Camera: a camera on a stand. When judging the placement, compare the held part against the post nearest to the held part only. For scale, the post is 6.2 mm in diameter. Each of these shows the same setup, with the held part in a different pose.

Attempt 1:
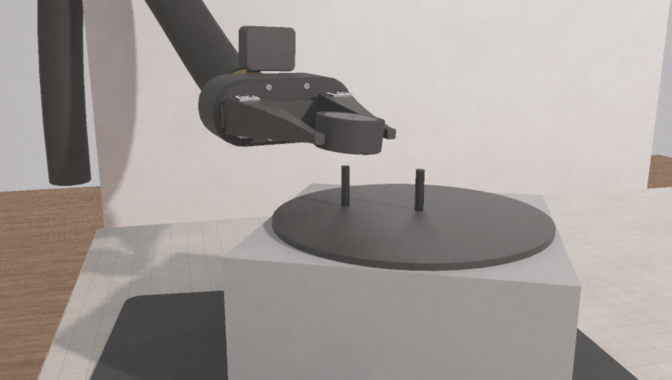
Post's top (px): (345, 166)
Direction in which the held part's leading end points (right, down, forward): [-0.11, 0.97, 0.23]

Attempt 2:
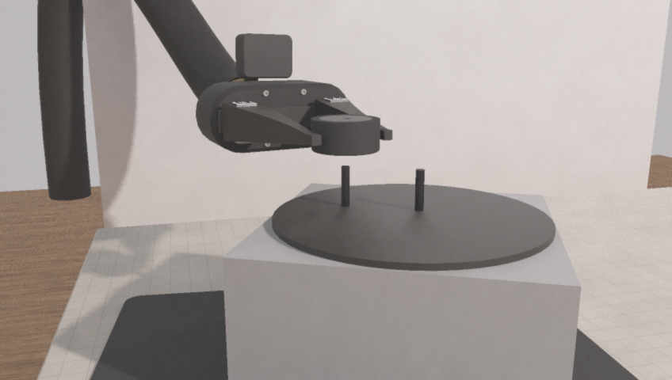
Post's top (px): (345, 166)
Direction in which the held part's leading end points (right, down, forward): [0.00, 0.97, 0.24]

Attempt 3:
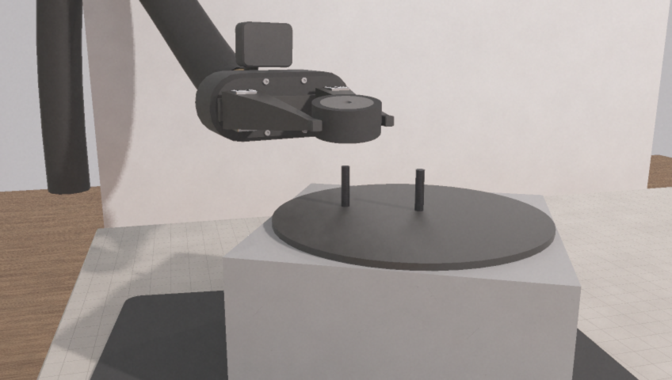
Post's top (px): (345, 166)
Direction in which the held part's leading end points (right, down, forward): [0.00, 0.93, 0.38]

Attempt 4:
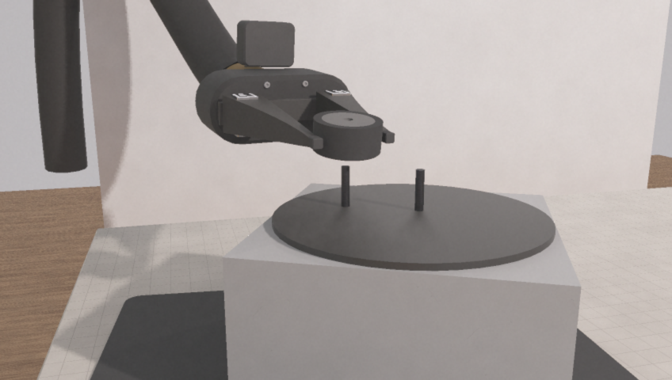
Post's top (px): (345, 166)
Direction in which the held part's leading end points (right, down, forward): [-0.06, 0.93, 0.37]
